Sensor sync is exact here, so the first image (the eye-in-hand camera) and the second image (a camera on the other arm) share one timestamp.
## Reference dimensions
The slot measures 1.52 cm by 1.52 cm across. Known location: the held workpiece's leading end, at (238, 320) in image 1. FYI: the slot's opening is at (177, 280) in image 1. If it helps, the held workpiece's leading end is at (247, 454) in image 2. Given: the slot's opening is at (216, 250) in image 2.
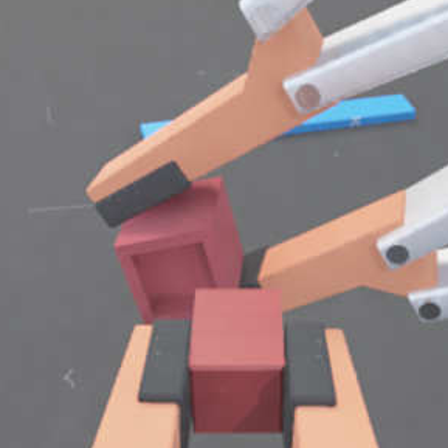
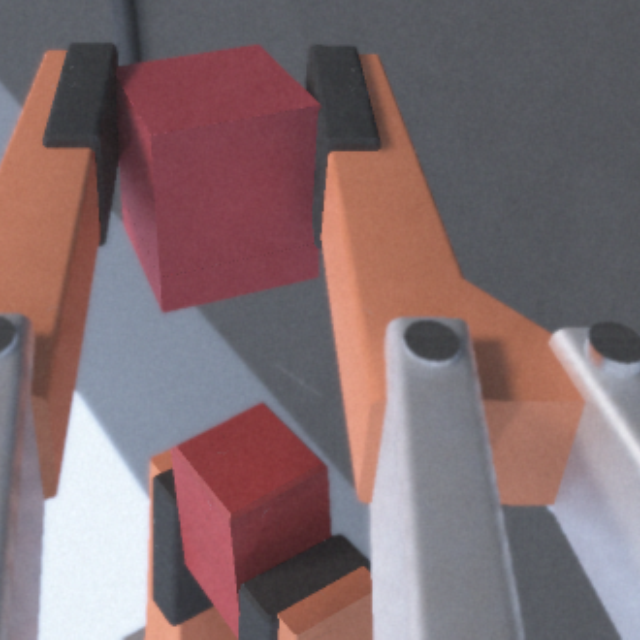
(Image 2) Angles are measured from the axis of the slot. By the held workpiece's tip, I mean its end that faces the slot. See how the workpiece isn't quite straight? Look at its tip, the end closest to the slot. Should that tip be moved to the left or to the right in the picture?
Right
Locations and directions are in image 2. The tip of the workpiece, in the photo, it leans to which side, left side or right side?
left
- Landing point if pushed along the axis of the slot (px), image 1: (245, 261)
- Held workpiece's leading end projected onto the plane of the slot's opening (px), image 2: (243, 320)
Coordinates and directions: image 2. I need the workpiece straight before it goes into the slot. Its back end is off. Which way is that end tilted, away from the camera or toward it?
Toward the camera.
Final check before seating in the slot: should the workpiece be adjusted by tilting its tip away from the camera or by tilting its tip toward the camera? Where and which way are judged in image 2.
It should be adjusted by tilting its tip 2° toward the camera.
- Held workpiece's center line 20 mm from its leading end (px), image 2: (258, 570)
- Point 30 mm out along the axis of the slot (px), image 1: (154, 372)
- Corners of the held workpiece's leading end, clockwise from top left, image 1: (199, 290), (277, 289), (275, 350), (202, 350)
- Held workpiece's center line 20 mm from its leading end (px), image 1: (237, 397)
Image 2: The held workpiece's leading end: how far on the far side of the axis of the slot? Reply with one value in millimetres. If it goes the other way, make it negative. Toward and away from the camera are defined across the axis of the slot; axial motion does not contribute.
-14.6
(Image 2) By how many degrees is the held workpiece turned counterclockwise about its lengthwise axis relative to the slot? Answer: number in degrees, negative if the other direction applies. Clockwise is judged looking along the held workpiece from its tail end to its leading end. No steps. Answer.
-13
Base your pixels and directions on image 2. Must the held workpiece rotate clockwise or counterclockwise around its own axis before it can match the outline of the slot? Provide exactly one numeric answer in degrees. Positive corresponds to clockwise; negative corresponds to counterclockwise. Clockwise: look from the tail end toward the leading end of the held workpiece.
-13
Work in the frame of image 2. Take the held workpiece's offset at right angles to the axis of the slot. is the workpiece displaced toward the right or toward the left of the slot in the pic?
toward the right
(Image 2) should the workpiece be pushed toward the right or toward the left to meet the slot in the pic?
toward the left
